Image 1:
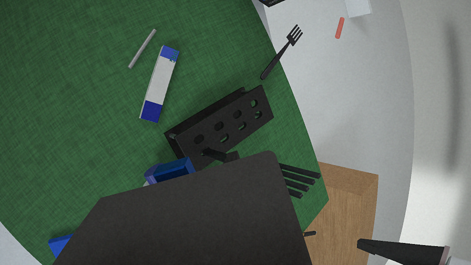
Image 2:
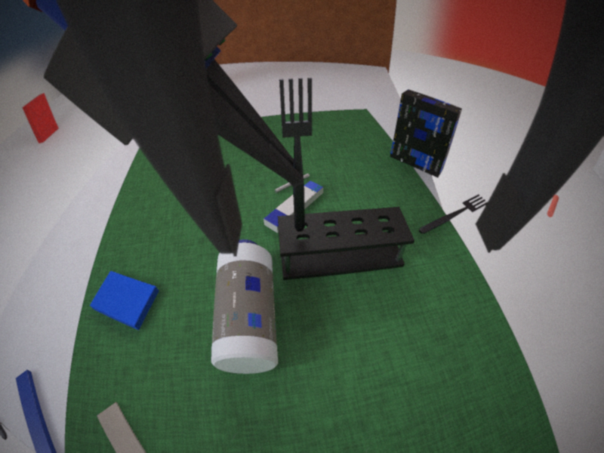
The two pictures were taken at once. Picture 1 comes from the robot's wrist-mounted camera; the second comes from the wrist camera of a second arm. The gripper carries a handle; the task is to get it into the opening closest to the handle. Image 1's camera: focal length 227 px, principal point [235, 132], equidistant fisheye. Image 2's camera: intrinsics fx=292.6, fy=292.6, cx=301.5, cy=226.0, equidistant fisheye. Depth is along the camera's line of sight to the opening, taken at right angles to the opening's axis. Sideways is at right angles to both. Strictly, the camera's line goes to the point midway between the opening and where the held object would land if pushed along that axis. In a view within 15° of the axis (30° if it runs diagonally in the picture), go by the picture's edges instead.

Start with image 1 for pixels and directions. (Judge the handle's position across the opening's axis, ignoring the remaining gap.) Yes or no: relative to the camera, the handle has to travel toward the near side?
No

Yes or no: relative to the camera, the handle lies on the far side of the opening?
No

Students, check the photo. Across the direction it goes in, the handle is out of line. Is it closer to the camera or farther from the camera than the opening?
Closer
